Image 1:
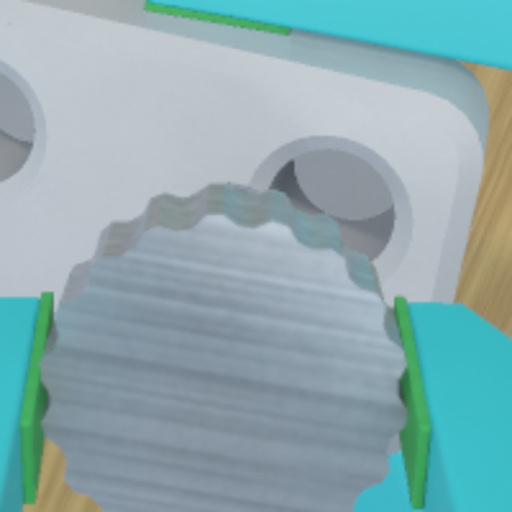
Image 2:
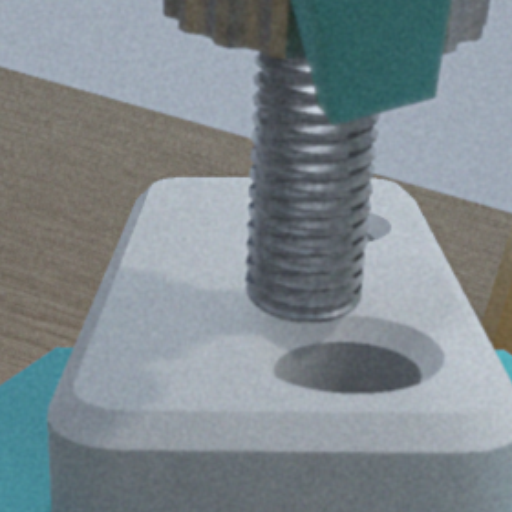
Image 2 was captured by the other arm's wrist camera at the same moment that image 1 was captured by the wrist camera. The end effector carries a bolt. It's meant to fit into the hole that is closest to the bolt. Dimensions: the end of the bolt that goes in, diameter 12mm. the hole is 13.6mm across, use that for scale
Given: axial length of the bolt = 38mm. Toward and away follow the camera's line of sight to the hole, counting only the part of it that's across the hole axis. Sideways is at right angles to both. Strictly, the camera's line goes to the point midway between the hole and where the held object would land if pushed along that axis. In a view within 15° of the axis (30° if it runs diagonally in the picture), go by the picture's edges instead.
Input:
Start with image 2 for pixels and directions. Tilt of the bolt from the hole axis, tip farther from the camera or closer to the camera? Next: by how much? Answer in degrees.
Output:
Farther, 11 degrees
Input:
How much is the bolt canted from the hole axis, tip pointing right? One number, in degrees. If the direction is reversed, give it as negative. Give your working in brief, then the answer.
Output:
Tip at [303, 293]
20 mm back along its center line: [316, 107]
If it were straight, that would be at [305, 96]
The difference has a component of 11.2 px right
At about 10.59 px/mm, that's 11.2 / 10.59 = 1.1 mm
Its tail end leans asin(1.1 / 20) = 3° that way, so its tip points left
Answer: -3
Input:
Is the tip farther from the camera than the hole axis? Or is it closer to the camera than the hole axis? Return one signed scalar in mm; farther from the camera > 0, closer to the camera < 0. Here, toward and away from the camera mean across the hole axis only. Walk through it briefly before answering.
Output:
Image 2: tip at [303, 293], hole at [347, 351]
Image 1: tip at [228, 236], hole at [326, 218]
Let g be the gap along the axis, d the offset away from image 2's camera, and s the offset to the right in image 2
s ≈ -4.3 mm
In image 2 it looks 5.5 mm out along the axis: 0.92 g + 0.4 d + 0.01 s = 5.5
In image 1 it looks -8.4 mm across the axis (right is positive): -0.99 d - 0.14 s = -8.4
Solving: g = 2.1 mm, d = 9.1 mm
Answer: 9.1
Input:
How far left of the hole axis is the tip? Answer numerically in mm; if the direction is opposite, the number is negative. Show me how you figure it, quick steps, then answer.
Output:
Tip at [303, 293], hole at [347, 351]
Gap along the axis ≈ 2.1 mm
Pushed straight in, it lands at [303, 312]
Its miss has a component of 44.9 px left
Scale that way ≈ 10.42 px/mm
Offset = 44.9 / 10.42 = 4.3 mm
Answer: 4.3
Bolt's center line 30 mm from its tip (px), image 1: [224, 352]
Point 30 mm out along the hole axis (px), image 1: [276, 329]
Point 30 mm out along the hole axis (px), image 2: [354, 25]
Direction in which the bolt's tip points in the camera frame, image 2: [-0.04, 0.92, 0.38]
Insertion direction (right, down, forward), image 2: [0.00, 0.98, 0.20]
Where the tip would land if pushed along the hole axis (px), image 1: [232, 229]
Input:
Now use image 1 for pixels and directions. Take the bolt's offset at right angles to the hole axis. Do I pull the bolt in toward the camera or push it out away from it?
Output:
Pull it in toward the camera, 6.2 mm.
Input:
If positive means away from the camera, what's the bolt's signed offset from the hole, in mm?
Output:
+6.2 mm
